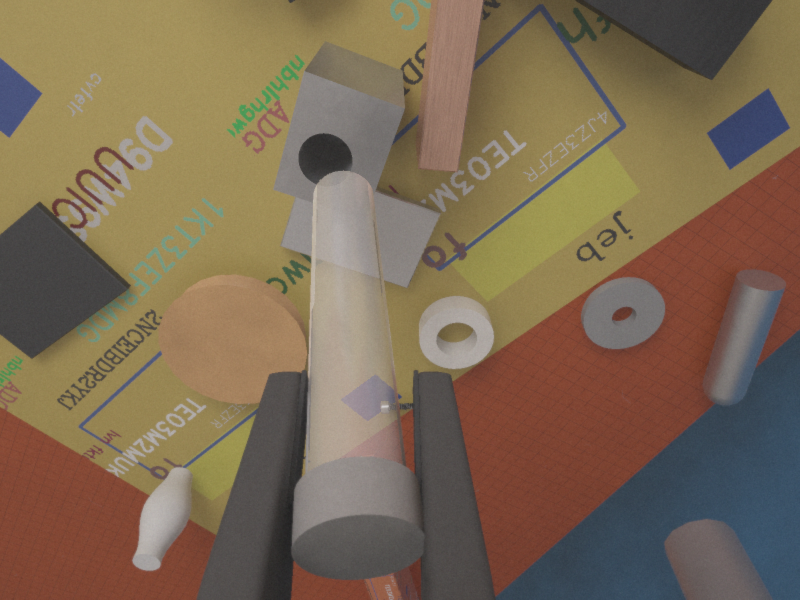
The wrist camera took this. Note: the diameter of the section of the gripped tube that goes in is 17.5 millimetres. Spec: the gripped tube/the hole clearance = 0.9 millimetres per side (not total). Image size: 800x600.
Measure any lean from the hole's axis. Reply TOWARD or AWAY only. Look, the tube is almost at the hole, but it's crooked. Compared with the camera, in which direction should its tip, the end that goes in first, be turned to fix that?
AWAY
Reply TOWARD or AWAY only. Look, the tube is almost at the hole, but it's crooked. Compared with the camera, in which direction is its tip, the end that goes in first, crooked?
TOWARD
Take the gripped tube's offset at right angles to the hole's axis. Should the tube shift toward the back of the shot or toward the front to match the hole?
Toward the back
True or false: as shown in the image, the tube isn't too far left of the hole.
True
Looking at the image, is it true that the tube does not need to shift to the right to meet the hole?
Yes
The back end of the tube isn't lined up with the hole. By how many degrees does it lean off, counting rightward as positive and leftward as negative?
+8°
